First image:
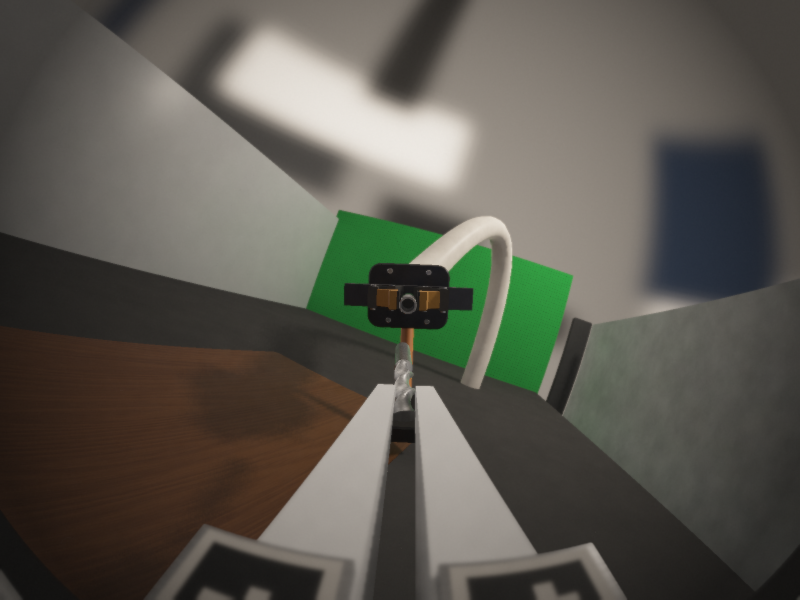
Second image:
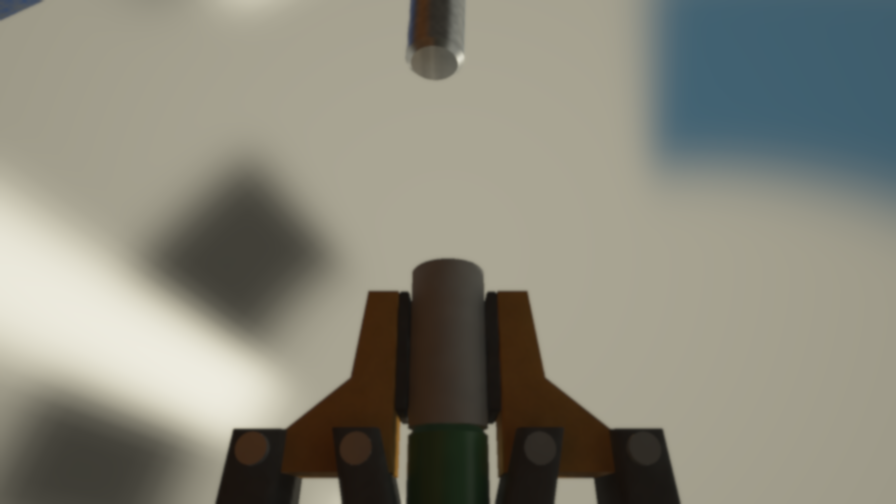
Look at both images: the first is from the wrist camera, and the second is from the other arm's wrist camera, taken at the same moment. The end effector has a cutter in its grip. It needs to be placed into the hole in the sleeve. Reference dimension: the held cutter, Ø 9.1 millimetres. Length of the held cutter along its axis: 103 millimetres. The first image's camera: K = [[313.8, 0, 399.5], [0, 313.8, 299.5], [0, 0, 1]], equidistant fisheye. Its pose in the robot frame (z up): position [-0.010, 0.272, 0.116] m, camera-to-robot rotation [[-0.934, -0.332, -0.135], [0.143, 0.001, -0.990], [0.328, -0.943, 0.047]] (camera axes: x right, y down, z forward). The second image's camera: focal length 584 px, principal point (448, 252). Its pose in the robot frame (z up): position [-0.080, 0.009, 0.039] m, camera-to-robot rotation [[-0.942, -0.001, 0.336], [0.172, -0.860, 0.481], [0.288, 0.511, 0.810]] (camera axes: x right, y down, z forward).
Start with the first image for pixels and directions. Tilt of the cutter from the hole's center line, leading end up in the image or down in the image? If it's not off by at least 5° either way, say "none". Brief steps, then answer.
Leading end at (402, 348)
50 mm back along its center line: (403, 370)
If it were straight, that would be at (400, 372)
The difference has a component of 1.3 px up in the image
At about 1.97 px/mm, that's 1.3 / 1.97 = 0.7 mm
Its rear end leans asin(0.7 / 50) = 1° that way, so its leading end points down in the image
Answer: none

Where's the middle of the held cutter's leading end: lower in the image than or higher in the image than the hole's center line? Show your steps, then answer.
Leading end at (402, 348), hole at (407, 305)
Gap along the axis ≈ 23.5 mm
Pushed straight in, it lands at (403, 341)
Its miss has a component of 36.2 px down in the image
Scale that way ≈ 1.4 px/mm
Offset = 36.2 / 1.4 = 25.9 mm
Answer: Lower

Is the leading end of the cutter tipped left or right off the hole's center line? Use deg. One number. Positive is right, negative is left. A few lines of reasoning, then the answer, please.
Leading end at (402, 348)
50 mm back along its center line: (403, 370)
If it were straight, that would be at (400, 372)
The difference has a component of 3.6 px right
At about 2.08 px/mm, that's 3.6 / 2.08 = 1.7 mm
Its rear end leans asin(1.7 / 50) = 2° that way, so its leading end points left
Answer: -2
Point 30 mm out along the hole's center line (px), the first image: (407, 309)
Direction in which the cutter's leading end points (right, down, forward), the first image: [0.00, -0.06, 1.00]
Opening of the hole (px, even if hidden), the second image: (448, 271)
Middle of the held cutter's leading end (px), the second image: (434, 63)
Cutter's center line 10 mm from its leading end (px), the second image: (437, 16)
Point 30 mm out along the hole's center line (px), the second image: (448, 131)
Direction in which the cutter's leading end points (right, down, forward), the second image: [-0.03, 0.90, -0.43]
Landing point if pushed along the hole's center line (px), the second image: (432, 197)

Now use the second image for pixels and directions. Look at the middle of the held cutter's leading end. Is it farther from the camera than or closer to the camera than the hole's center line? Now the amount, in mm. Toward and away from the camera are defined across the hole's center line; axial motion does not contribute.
Closer, 25.9 mm

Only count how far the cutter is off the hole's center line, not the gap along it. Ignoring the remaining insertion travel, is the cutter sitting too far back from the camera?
No.
